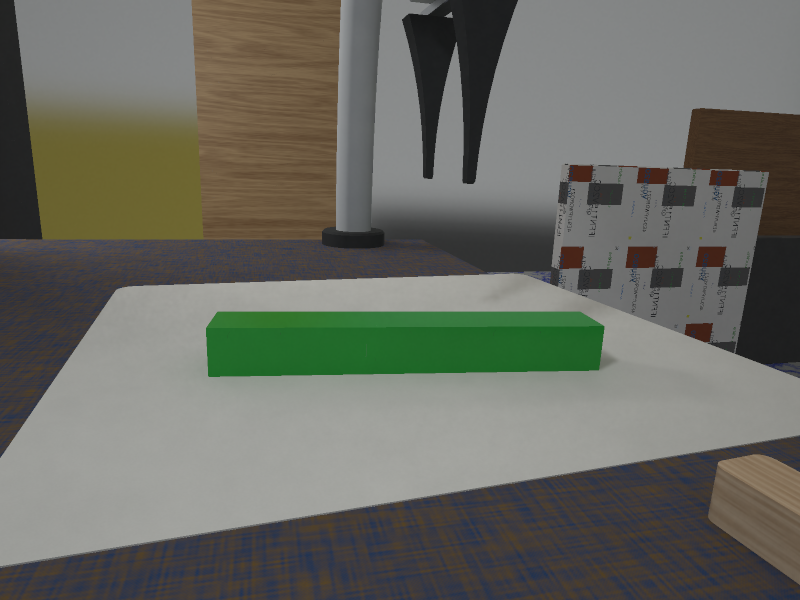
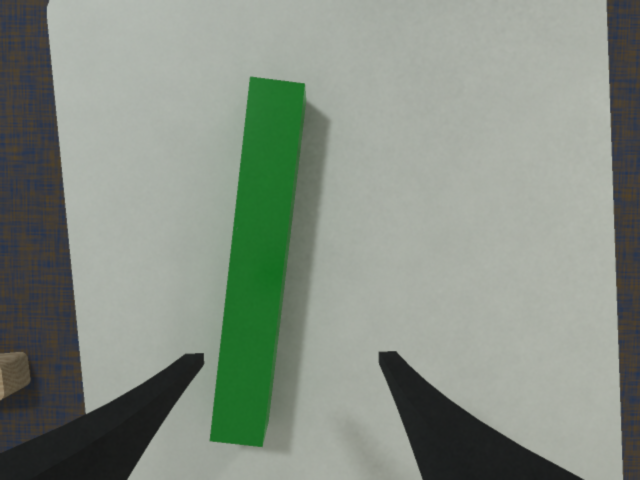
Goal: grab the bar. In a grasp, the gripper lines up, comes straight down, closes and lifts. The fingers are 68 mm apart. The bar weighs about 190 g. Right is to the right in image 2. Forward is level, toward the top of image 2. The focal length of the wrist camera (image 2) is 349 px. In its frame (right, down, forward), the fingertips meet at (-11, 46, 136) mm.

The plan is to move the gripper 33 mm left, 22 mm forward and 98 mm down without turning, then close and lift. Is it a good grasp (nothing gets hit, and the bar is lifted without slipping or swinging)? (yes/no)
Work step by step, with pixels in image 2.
Open fingertips: (201, 270) and (303, 269)
Their height above the table: 9 mm
Way in: clear.
The fingers overlap it by 19 mm from their tips.
Width at the pads: 34 mm
Once gripped, the pads press on it about 5° from head-on.
Weight: about 190 g
Center of mass: (260, 263), 5 mm horizontally from the middle of where it's gripped
The pads can hold that.
Answer: yes
